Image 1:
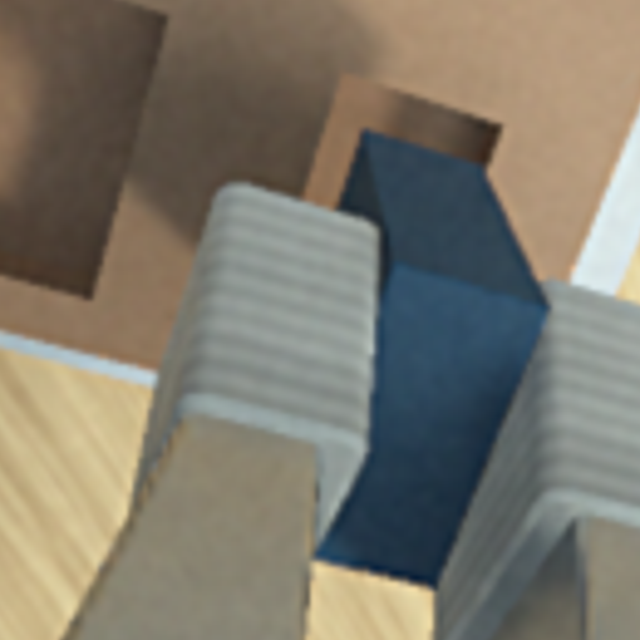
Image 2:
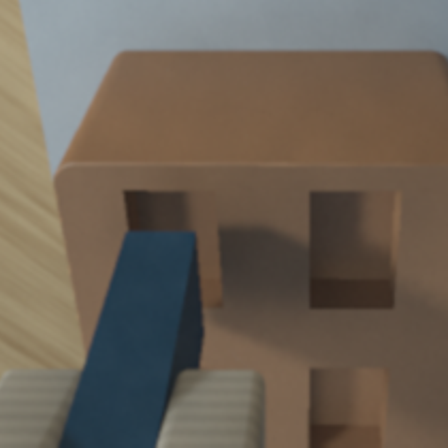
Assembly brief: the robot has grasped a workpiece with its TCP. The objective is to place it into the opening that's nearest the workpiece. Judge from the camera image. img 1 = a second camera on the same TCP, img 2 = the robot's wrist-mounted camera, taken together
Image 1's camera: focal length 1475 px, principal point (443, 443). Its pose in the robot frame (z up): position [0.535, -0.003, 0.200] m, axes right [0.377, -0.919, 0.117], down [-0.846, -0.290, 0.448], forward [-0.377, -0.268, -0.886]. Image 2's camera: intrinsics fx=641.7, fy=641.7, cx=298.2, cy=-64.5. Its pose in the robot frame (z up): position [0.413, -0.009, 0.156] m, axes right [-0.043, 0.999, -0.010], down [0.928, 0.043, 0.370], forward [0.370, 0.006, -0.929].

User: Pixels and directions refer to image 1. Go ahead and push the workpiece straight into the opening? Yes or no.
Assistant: Yes. It's lined up and straight, so guide it straight in.
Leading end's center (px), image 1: (381, 267)
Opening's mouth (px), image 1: (376, 238)
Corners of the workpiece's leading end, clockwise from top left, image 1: (362, 126), (483, 165), (398, 395), (283, 364)
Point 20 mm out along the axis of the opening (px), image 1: (397, 325)
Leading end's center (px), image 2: (167, 283)
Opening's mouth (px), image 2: (175, 252)
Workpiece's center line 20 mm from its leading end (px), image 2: (136, 424)
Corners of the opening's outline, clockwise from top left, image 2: (122, 190), (215, 190), (223, 308), (138, 307)
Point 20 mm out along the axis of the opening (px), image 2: (146, 376)
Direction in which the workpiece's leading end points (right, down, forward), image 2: [0.00, -0.37, 0.93]
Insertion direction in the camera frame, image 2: [0.01, -0.37, 0.93]
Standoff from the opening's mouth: 6.1 mm
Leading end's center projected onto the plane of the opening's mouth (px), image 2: (174, 250)
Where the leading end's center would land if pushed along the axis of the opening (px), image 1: (375, 242)
